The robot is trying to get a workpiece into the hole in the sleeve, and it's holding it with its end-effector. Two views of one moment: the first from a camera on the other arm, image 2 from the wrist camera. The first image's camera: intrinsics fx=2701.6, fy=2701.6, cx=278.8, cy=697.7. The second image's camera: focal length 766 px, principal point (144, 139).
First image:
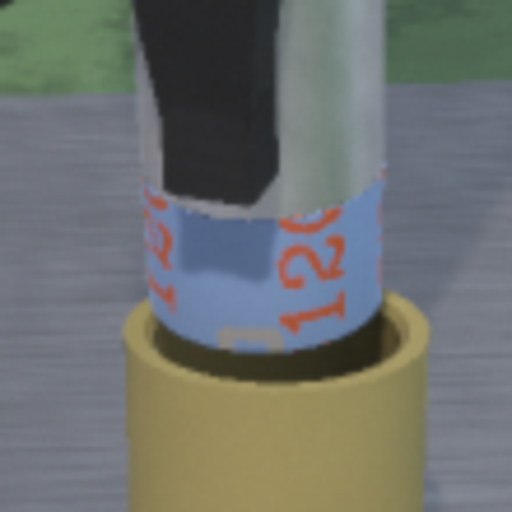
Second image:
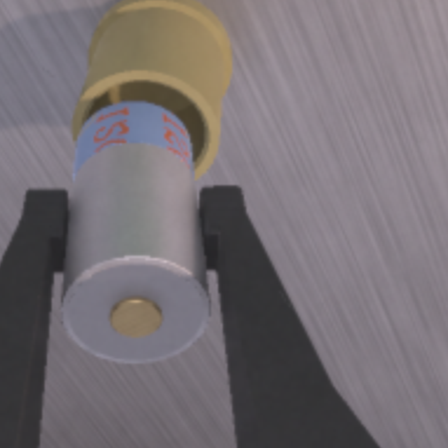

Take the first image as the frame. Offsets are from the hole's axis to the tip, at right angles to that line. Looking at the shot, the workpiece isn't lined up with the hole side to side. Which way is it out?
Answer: Left
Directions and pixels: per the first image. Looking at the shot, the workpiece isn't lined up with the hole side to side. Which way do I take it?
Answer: Right
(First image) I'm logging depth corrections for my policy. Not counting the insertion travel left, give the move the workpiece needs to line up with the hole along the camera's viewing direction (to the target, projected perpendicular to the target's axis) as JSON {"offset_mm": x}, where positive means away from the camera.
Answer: {"offset_mm": -2.8}
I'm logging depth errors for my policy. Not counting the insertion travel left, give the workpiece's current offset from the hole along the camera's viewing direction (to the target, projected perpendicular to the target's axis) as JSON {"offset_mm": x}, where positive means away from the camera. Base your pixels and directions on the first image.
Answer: {"offset_mm": 2.8}
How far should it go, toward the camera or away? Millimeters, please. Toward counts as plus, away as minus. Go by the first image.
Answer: +2.8 mm
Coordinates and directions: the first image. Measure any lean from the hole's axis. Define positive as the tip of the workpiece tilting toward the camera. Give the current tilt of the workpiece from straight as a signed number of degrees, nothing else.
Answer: -8
